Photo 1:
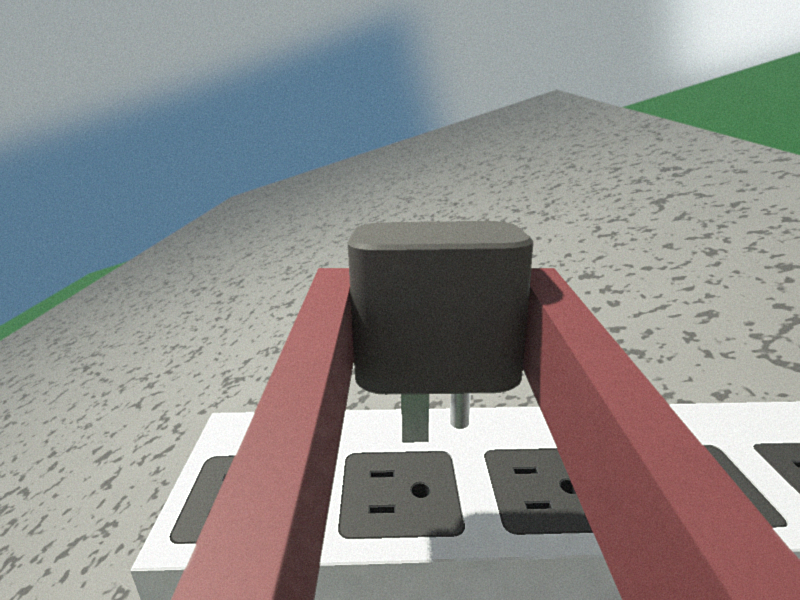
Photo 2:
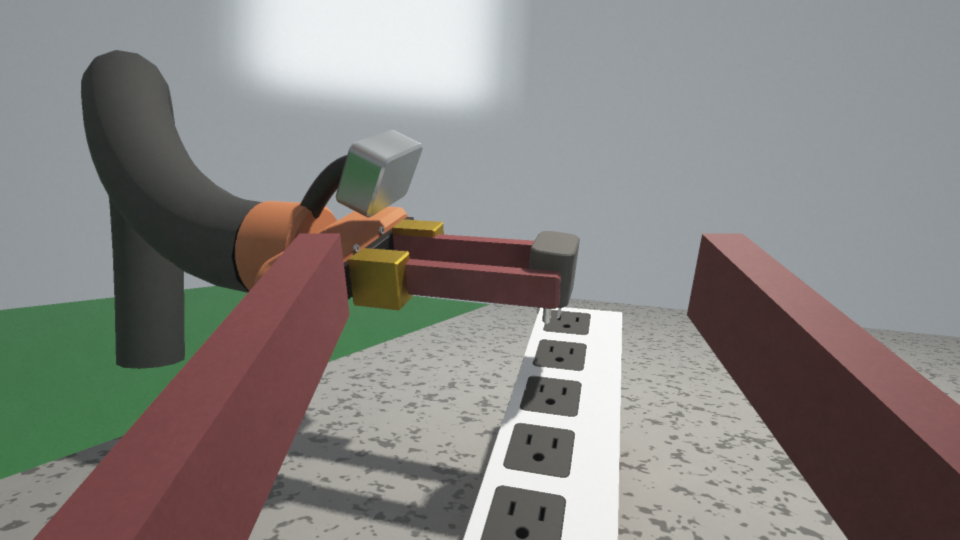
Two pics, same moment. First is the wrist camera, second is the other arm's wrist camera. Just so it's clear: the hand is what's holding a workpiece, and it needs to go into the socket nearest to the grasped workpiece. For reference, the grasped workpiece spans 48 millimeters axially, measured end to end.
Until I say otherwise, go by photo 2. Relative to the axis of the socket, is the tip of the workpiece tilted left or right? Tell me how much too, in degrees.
5° left
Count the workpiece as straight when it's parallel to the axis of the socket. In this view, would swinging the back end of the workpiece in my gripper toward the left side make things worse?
No
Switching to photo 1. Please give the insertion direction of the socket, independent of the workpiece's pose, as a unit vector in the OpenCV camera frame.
[0.00, 0.91, 0.42]
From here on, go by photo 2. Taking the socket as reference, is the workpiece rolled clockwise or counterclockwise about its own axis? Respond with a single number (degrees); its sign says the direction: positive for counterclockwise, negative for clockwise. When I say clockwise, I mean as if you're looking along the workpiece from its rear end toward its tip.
-2
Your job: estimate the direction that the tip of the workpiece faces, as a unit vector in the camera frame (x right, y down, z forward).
[-0.05, 0.92, 0.39]
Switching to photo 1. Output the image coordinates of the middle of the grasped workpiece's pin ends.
(435, 425)
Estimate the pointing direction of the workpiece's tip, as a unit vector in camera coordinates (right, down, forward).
[0.02, 0.94, 0.34]
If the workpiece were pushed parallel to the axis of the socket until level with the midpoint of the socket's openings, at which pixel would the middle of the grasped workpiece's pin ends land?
(431, 512)
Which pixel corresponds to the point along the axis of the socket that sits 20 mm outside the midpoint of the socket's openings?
(400, 435)
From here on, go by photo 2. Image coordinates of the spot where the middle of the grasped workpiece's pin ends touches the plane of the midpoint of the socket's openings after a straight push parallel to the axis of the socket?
(546, 360)
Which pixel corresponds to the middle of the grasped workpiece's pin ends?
(547, 317)
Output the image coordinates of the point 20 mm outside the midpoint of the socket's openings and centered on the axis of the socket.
(561, 326)
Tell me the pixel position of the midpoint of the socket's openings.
(560, 354)
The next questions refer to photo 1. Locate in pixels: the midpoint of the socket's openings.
(400, 490)
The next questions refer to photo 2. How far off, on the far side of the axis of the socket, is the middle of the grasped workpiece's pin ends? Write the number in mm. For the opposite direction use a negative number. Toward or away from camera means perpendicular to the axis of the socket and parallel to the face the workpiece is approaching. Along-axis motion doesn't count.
-7
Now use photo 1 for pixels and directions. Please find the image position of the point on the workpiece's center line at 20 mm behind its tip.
(436, 351)
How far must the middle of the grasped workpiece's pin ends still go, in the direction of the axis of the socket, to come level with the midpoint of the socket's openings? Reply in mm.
30 mm
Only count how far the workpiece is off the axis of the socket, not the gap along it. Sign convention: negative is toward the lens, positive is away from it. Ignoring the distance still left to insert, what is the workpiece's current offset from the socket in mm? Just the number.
-7
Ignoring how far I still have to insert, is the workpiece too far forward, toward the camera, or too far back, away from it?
It's too far forward.
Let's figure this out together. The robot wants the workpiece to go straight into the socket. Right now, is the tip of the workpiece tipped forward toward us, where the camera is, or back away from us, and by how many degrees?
Forward toward us, 5 degrees.
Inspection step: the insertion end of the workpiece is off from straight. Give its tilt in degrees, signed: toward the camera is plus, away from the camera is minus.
5°
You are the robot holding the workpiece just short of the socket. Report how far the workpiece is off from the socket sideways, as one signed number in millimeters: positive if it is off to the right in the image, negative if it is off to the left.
+9 mm
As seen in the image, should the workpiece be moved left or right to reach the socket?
Left
